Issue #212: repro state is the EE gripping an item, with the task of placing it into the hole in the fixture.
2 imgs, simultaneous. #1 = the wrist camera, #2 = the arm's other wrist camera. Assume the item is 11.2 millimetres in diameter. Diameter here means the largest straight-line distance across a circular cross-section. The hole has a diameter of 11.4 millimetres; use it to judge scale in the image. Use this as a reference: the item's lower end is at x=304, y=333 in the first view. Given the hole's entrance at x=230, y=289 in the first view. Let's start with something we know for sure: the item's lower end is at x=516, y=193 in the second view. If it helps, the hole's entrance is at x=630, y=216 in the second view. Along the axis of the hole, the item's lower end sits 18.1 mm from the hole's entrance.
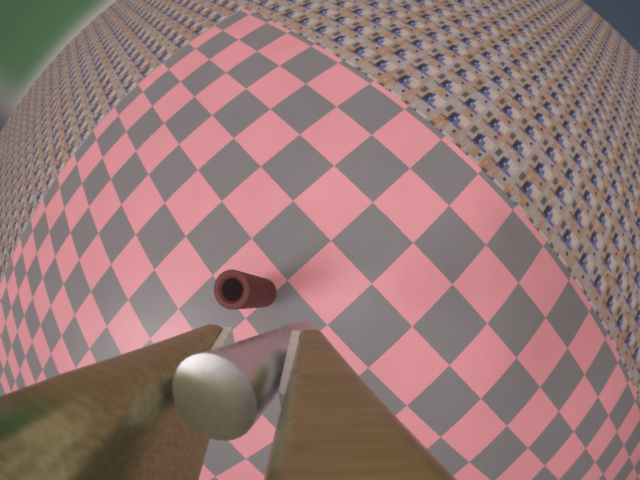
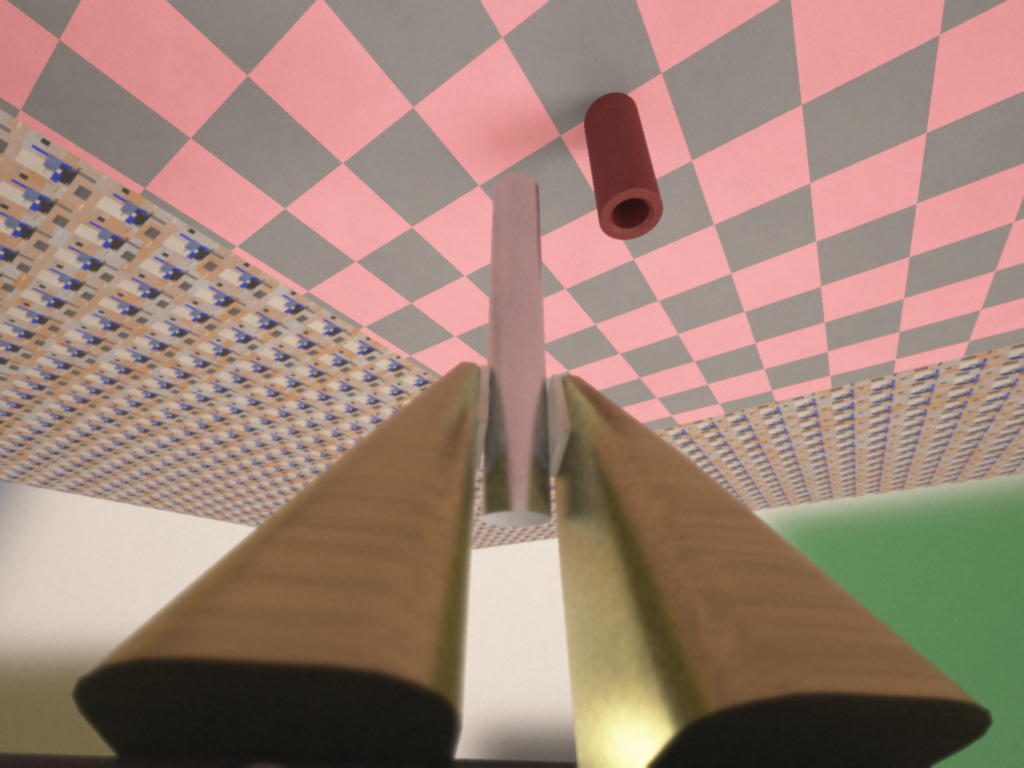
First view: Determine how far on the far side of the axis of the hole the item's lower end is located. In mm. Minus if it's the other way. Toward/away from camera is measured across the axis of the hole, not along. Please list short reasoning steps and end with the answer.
The first view: tip at x=304, y=333, hole at x=230, y=289
The second view: tip at x=516, y=193, hole at x=630, y=216
Let g be the gap along the axis, d the offset away from the first view's camera, and s the offset downward in the first view
s ≈ 22.1 mm
In the first view it looks -28.7 mm out along the axis: 0.41 g + 0.9 d - 0.18 s = -28.7
In the second view it looks -13.1 mm out along the axis: 0.67 g + 0.28 d - 0.68 s = -13.1
Solving: g = 17.7 mm, d = -35.5 mm
Answer: -35.5
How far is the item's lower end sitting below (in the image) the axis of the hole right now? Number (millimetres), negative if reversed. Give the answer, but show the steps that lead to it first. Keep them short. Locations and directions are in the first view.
Tip at x=304, y=333, hole at x=230, y=289
Gap along the axis ≈ 18.1 mm
Pushed straight in, it lands at x=310, y=328
Its miss has a component of 48.1 px down in the image
Scale that way ≈ 2.17 px/mm
Offset = 48.1 / 2.17 = 22.2 mm
Answer: 22.2
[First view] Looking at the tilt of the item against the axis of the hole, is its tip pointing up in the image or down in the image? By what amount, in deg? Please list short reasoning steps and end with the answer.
Tip at x=304, y=333
50 mm back along its center line: x=270, y=358
If it were straight, that would be at x=267, y=361
The difference has a component of 3.0 px up in the image
At about 4.63 px/mm, that's 3.0 / 4.63 = 0.6 mm
Its back end leans asin(0.6 / 50) = 1° that way, so its tip points down in the image
Answer: Down, 1°
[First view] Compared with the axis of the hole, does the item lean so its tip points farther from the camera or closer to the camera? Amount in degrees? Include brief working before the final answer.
If it were straight, the item would be seen about 11° from end-on
It's seen about 10° from end-on
Its back end leans 11 - 10 = 1° closer to the camera, so its tip points farther from the camera
Answer: Farther, 1°
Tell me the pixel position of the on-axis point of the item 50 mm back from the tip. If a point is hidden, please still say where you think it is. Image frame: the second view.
x=516, y=371
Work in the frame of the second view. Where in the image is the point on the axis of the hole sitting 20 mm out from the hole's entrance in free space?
x=640, y=265
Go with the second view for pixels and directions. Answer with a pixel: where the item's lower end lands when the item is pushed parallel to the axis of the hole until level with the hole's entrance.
x=515, y=147
